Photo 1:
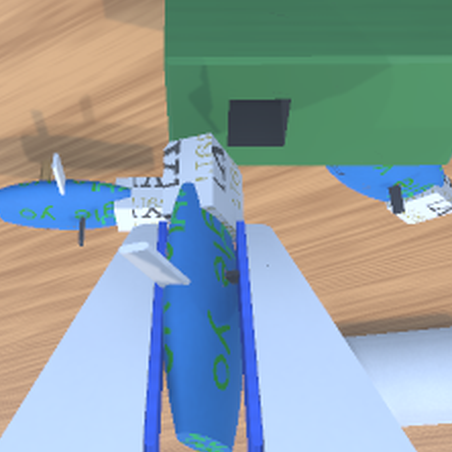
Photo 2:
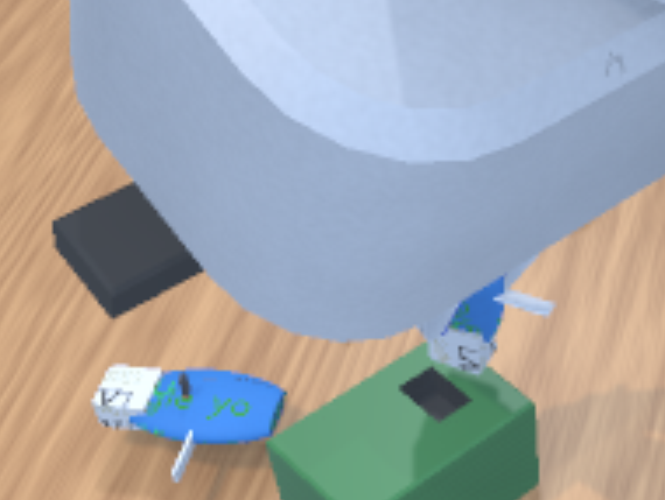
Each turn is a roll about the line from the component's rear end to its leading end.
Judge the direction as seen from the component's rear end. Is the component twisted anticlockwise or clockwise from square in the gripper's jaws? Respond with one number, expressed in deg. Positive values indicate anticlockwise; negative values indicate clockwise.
23
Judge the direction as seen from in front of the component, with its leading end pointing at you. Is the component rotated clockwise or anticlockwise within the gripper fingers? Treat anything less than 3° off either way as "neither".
clockwise
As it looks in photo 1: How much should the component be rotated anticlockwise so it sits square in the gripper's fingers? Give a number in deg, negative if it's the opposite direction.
-23
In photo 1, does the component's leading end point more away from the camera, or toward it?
away
